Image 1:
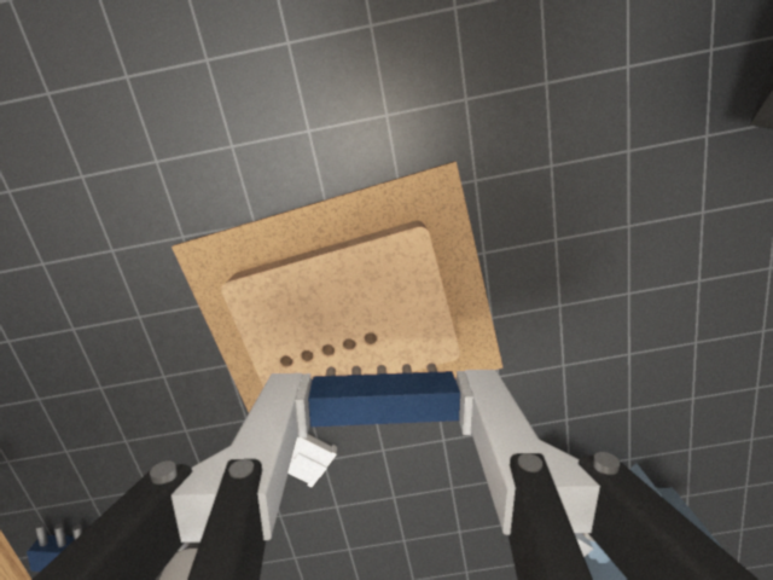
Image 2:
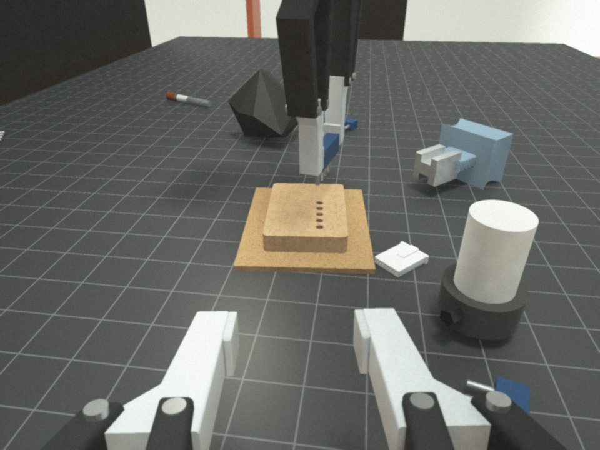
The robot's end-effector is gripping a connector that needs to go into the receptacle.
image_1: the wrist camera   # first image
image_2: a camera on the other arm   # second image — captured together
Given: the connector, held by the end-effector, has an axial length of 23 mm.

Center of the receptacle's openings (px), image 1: (328, 350)
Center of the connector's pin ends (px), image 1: (381, 368)
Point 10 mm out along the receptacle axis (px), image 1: (325, 364)
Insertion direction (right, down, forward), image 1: [-0.02, -0.33, 0.94]
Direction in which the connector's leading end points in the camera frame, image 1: [-0.06, -0.33, 0.94]
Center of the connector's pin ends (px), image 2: (324, 175)
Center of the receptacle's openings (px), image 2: (319, 214)
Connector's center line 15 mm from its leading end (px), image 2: (324, 153)
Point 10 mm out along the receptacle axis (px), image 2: (320, 200)
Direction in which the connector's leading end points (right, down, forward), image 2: [0.00, 0.88, 0.48]
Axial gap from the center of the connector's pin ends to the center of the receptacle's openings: 18.7 mm
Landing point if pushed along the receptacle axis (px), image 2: (323, 200)
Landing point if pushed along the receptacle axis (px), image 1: (381, 342)
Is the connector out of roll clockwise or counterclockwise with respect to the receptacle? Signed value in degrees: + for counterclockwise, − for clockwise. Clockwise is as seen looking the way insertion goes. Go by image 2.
-16
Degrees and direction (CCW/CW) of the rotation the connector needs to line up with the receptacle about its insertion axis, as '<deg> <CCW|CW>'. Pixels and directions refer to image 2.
16 CCW
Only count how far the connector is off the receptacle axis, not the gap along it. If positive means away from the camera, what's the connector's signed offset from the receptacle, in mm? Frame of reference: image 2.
+19.2 mm
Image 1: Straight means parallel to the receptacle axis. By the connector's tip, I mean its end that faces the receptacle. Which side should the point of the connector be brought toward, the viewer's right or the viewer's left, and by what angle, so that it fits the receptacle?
The viewer's right, 2°
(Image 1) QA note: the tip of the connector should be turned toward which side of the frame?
Right
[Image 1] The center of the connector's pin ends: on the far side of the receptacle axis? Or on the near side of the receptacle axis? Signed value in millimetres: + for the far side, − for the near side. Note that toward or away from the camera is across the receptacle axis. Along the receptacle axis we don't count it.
-5.3
